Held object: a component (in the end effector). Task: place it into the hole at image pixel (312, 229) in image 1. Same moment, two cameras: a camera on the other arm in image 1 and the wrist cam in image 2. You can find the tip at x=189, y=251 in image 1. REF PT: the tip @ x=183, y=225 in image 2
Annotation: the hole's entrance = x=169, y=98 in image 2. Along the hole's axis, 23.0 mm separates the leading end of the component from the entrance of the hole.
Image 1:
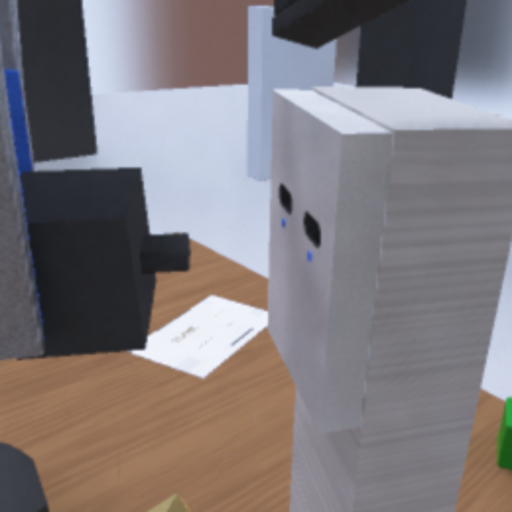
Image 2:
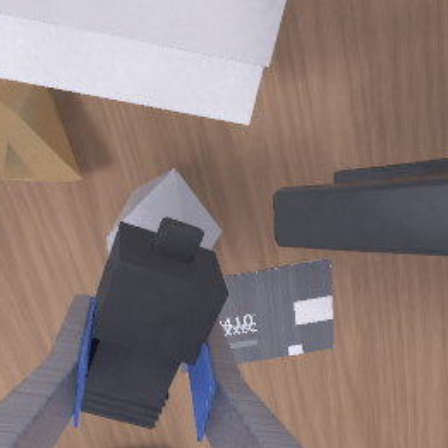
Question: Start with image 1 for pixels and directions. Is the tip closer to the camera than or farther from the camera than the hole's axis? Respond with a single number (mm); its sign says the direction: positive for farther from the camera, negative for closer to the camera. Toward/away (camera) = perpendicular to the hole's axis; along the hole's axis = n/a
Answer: -7

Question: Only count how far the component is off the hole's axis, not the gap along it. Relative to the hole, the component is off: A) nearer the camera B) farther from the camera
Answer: A

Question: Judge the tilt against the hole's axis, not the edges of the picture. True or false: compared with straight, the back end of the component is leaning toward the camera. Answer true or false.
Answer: false

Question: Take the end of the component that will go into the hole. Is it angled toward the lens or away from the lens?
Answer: Toward the lens

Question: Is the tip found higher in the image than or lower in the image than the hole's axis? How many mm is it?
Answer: lower, 2 mm

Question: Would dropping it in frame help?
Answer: No

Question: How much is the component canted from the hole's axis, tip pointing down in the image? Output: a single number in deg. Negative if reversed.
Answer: 0
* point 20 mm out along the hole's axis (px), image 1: x=201, y=236
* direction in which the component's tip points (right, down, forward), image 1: [0.99, -0.07, 0.15]
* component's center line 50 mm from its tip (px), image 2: x=110, y=406
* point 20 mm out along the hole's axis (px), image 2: x=149, y=203
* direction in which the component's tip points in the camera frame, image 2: [0.33, -0.81, -0.48]
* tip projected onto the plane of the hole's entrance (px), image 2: x=209, y=106
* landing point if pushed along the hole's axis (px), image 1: x=325, y=242

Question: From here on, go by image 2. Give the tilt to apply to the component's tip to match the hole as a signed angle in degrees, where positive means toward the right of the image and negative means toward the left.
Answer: -9°

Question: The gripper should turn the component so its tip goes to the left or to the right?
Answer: So the tip goes to the left.
